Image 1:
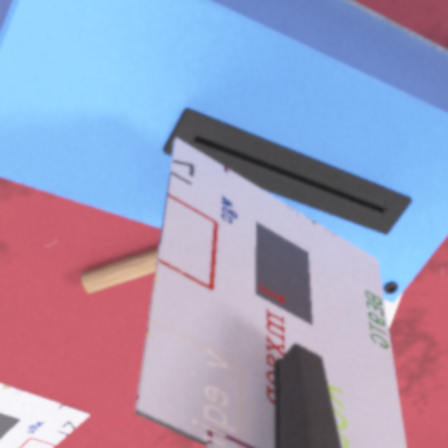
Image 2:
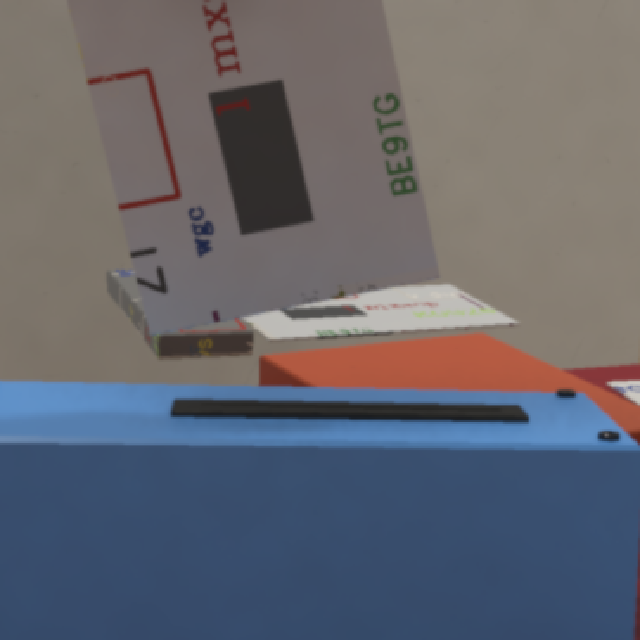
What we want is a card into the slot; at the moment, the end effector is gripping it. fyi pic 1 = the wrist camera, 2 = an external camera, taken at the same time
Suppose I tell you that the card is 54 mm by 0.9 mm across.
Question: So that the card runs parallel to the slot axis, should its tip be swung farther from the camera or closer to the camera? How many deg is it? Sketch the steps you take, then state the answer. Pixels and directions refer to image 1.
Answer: Tip at (281, 202)
50 mm back along its center line: (284, 341)
If it were straight, that would be at (339, 360)
The difference has a component of 31.9 px closer to the camera
At about 3.62 px/mm, that's 31.9 / 3.62 = 8.8 mm
Its tail end leans asin(8.8 / 50) = 10° that way, so its tip points farther from the camera
Answer: 10 degrees closer
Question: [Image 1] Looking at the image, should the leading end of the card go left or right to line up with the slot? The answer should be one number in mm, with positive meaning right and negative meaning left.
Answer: 5.1
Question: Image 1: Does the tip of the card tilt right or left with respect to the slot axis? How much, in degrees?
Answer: 9 degrees right
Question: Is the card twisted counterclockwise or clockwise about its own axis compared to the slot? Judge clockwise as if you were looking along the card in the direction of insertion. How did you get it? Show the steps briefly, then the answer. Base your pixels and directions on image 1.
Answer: Across its tip, its midline runs from (181, 142) to (372, 257)
Matched to the slot, that would run from (176, 149) to (377, 251)
So it's rolled about 4° clockwise
Answer: Clockwise
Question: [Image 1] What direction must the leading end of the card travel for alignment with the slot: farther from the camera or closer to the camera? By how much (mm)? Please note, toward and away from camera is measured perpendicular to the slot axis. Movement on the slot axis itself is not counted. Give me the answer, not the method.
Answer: 9.7 mm farther
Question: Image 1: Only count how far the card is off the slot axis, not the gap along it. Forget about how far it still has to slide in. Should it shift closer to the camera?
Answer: No
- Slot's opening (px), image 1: (295, 178)
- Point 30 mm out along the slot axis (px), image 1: (327, 258)
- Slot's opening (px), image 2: (352, 407)
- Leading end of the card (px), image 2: (296, 306)
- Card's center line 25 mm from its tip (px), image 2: (266, 173)
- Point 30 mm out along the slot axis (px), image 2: (357, 247)
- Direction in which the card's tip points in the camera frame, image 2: [0.18, 0.96, 0.23]
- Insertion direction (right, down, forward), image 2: [-0.06, 0.98, 0.17]
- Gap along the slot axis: 18.4 mm
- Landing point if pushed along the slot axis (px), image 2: (294, 403)
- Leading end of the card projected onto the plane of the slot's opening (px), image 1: (263, 155)
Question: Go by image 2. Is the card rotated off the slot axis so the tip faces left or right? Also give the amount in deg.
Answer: 14 degrees right
